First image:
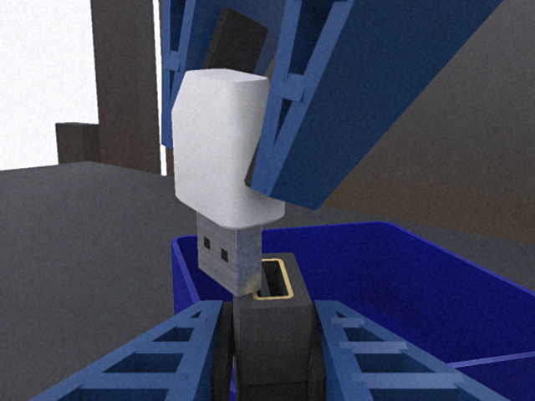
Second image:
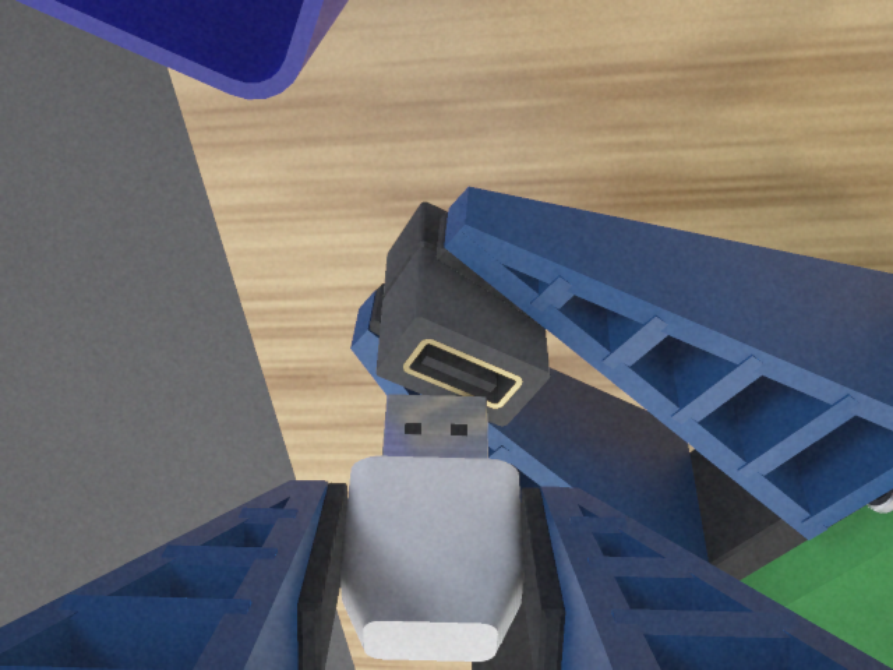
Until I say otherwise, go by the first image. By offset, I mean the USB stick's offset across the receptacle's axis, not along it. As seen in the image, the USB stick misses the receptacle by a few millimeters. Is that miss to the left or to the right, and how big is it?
To the left, 6.2 mm

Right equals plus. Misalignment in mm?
-6.2 mm

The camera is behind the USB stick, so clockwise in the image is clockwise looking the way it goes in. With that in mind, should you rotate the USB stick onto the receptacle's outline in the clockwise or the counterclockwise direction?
Rotate it in the clockwise direction.

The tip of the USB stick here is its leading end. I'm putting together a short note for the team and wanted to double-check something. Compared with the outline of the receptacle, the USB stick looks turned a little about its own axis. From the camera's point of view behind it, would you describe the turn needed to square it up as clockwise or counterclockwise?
Clockwise
